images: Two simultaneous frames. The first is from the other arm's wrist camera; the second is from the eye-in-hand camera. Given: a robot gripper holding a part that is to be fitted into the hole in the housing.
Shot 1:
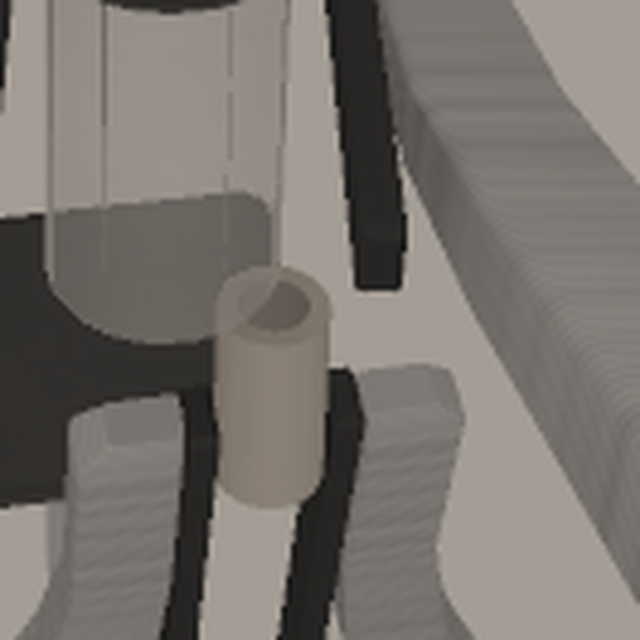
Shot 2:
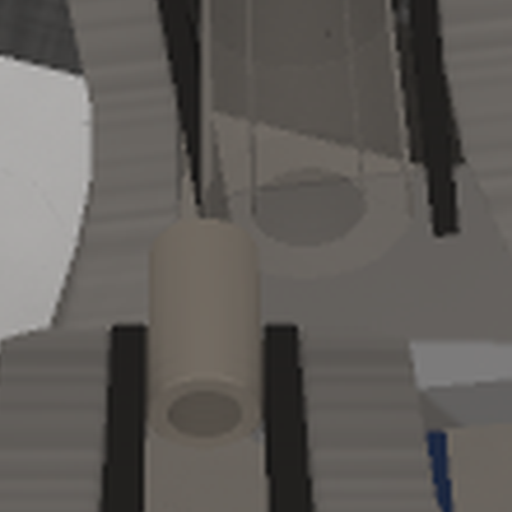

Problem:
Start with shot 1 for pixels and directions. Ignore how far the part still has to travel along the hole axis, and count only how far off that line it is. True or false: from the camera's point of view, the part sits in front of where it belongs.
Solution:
False
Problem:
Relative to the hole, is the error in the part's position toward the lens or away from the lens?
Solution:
Away from the lens
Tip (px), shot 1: [274, 304]
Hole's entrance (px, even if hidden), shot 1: [163, 259]
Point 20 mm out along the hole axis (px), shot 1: [159, 494]
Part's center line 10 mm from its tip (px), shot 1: [269, 421]
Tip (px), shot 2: [204, 256]
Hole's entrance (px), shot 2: [308, 208]
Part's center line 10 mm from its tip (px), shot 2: [204, 365]
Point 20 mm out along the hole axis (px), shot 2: [322, 428]
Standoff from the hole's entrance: 0.47 cm
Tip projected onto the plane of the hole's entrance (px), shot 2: [204, 209]
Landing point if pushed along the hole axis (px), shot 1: [276, 248]
